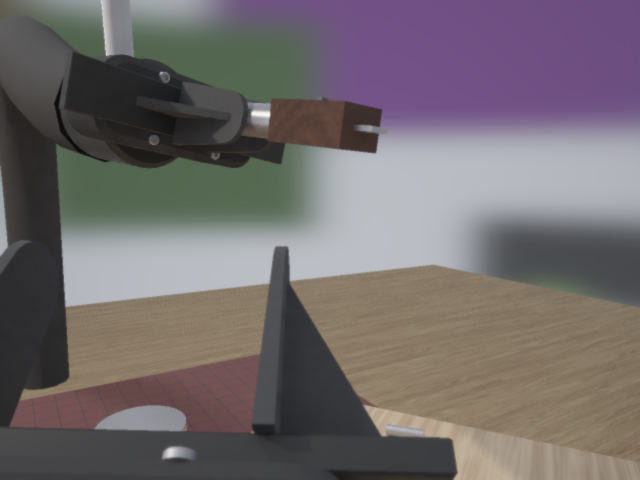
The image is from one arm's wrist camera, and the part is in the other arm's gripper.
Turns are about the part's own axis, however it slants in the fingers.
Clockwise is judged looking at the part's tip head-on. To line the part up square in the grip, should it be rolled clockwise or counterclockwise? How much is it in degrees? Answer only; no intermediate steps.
Clockwise, 8°
